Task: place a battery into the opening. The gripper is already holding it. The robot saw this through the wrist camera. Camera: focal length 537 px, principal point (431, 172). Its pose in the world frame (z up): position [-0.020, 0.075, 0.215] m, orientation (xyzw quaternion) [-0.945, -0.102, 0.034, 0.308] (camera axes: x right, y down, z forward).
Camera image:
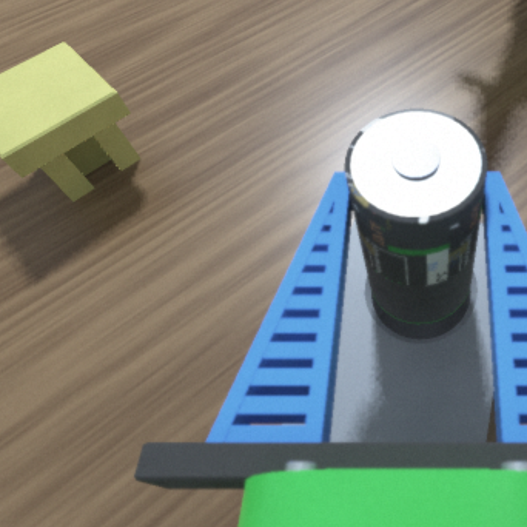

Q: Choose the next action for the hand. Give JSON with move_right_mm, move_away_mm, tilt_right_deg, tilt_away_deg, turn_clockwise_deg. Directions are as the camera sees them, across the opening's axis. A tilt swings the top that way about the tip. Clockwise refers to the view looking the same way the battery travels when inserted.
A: {"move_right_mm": 0.0, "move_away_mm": -0.4, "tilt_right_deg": 0, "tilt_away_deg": 0, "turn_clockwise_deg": 0}
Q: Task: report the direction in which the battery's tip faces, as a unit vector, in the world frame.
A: [0.00, 0.01, -1.00]
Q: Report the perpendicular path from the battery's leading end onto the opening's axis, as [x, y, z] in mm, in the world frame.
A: [0.1, -0.4, 0.0]
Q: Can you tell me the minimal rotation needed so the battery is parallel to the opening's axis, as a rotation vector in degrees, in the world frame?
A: [0, 0, 0]
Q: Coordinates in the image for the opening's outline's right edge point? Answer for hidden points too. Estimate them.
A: (471, 285)
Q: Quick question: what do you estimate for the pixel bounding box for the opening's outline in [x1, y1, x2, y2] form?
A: [371, 243, 471, 337]
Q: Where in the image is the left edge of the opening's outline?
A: (370, 289)
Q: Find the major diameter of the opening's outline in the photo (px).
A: 101 px
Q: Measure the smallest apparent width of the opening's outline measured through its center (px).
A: 93 px
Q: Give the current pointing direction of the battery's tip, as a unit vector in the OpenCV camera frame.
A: [0.00, 0.58, 0.81]
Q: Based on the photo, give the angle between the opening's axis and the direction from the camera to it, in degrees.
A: 24°
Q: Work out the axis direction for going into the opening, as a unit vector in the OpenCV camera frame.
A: [0.00, 0.59, 0.81]
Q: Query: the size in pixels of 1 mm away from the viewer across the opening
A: 2.8
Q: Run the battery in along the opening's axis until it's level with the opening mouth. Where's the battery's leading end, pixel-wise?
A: (421, 286)
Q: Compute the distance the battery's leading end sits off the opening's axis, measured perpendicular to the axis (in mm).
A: 0 mm
